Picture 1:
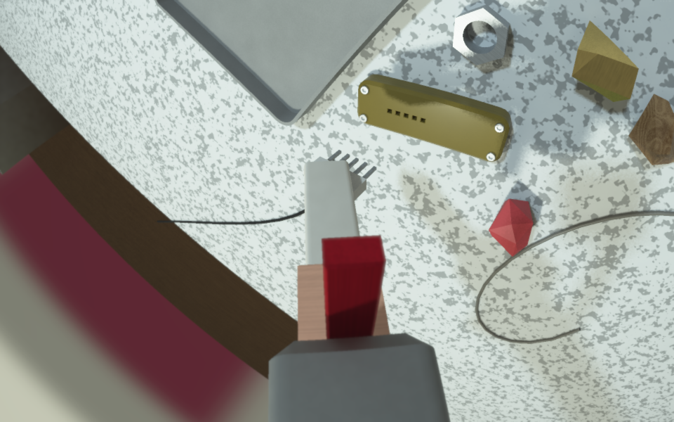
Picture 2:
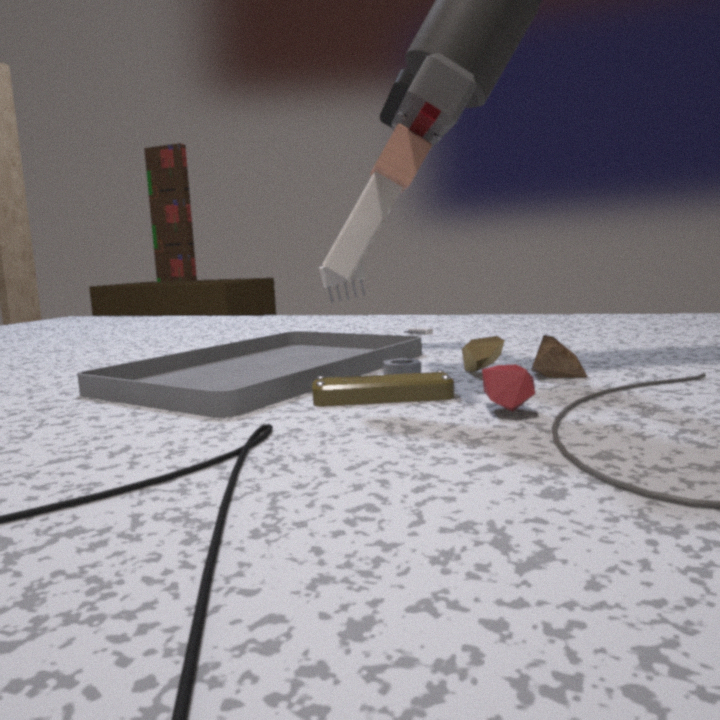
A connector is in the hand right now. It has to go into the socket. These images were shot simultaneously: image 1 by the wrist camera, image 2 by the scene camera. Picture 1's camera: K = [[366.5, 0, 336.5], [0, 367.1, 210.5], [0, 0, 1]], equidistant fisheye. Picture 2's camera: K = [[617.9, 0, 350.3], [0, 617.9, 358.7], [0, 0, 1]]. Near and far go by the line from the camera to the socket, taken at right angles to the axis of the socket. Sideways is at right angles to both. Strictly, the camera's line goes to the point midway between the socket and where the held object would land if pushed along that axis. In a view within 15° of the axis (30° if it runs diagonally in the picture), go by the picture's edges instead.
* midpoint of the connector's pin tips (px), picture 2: (348, 299)
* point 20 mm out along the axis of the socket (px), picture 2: (360, 349)
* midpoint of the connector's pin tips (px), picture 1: (357, 159)
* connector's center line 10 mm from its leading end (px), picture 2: (344, 283)
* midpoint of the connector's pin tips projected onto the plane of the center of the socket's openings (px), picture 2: (352, 380)
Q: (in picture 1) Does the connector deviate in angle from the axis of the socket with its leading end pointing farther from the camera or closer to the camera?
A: closer
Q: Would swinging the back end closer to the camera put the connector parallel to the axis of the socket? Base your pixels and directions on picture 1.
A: yes
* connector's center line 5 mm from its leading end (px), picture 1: (350, 165)
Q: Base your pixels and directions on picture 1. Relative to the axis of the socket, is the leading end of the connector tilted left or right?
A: right
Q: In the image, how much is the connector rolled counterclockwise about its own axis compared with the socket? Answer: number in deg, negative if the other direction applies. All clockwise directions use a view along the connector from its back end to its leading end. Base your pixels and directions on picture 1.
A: 0
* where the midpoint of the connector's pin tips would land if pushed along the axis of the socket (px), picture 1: (396, 113)
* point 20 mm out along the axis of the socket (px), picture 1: (393, 131)
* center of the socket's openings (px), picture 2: (361, 380)
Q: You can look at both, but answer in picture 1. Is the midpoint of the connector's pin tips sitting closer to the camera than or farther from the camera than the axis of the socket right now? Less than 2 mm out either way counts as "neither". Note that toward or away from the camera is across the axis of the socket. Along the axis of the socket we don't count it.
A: farther
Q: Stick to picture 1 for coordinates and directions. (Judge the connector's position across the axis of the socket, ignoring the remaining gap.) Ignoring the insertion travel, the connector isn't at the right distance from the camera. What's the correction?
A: Bring it closer to the camera.
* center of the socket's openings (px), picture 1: (406, 115)
